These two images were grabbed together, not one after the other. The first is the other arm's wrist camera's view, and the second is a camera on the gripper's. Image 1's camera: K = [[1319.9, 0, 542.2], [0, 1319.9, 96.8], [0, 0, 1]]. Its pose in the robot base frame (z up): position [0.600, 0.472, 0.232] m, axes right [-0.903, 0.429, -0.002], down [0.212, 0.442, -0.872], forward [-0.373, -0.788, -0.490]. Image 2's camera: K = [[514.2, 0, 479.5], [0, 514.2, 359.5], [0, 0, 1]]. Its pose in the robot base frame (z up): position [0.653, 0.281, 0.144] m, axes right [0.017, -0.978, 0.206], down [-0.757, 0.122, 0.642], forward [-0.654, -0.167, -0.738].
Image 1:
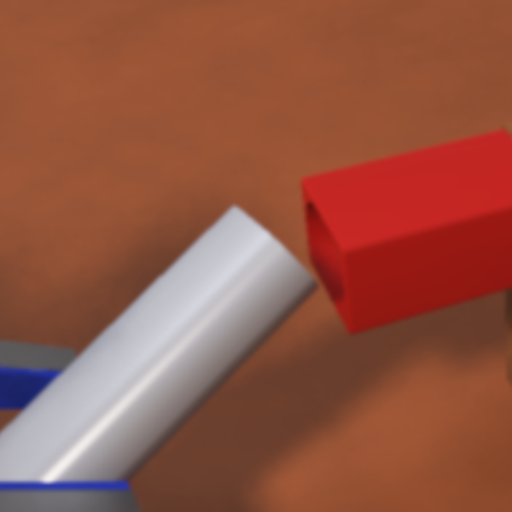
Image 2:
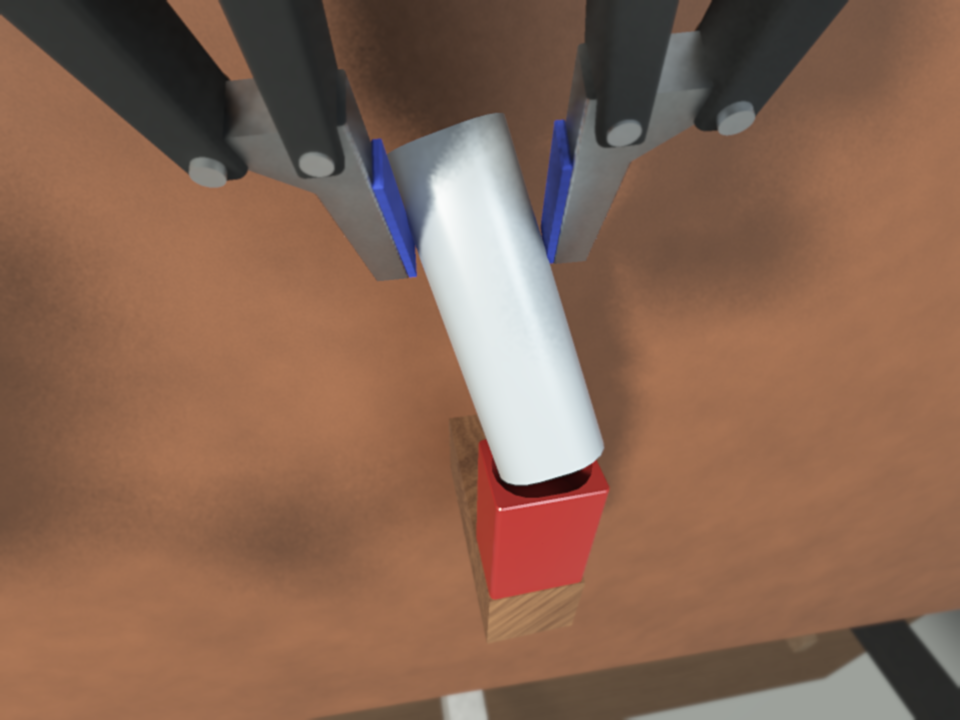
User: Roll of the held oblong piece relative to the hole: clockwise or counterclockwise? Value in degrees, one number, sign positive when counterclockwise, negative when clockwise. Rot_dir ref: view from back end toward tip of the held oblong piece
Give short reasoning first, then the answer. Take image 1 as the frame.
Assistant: Across its tip, its midline runs from [241, 217] to [312, 277]
Matched to the hole, that would run from [245, 222] to [308, 272]
So it's rolled about 9° clockwise
=> -9

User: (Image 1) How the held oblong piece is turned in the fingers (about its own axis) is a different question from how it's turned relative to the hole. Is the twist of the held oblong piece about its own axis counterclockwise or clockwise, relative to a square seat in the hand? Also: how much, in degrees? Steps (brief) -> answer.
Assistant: Across its tip, its midline runs from [241, 217] to [312, 277]
Square in the fingers, that would run from [241, 217] to [312, 276]
So it's rolled about 1° clockwise
=> Clockwise, 1°

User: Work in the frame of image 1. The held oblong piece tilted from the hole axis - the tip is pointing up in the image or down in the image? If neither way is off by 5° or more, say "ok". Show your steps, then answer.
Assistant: Tip at [276, 246]
50 mm back along its center line: [91, 430]
If it were straight, that would be at [22, 312]
The difference has a component of 133.2 px down in the image
At about 5.17 px/mm, that's 133.2 / 5.17 = 25.8 mm
Its back end leans asin(25.8 / 50) = 31° that way, so its tip points up in the image
=> Up

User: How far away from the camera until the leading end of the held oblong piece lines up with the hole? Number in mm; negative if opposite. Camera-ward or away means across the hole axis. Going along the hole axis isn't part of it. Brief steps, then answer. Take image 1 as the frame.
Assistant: Image 1: tip at [276, 246], hole at [324, 255]
Image 2: tip at [550, 457], hole at [541, 463]
Let g be the gap along the axis, d the offset away from image 1's camera, and s the offset downward in image 1
s ≈ -4.4 mm
In image 1 it looks 9.2 mm out along the axis: 0.98 g + 0.19 d = 9.2
In image 2 it looks 1.9 mm out along the axis: 0.62 g + 0.68 d + 0.39 s = 1.9
Solving: g = 10.2 mm, d = -3.9 mm
=> 3.9

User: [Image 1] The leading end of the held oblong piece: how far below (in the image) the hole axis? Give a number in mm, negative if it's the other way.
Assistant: -4.4

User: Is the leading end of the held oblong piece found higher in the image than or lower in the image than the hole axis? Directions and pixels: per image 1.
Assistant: Higher

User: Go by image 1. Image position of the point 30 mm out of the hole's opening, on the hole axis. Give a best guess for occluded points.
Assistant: [182, 293]

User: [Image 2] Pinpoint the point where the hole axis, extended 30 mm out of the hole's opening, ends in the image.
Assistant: [554, 381]

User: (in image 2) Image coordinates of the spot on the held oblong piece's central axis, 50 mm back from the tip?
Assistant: [484, 259]

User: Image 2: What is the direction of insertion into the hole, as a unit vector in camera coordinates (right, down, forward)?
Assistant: [-0.02, 0.76, 0.65]

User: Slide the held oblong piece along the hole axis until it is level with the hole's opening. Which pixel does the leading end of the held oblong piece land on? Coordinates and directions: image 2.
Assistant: [546, 482]

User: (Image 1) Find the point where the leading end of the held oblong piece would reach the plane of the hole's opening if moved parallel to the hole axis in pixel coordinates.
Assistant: [323, 234]

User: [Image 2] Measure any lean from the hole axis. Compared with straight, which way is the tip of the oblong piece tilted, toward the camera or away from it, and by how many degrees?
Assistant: Toward the camera, 20°

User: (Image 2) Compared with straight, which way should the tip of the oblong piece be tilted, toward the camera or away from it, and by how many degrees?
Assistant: Away from the camera, 20°

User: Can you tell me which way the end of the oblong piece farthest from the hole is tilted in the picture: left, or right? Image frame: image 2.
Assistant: Left

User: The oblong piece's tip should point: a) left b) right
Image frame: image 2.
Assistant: a
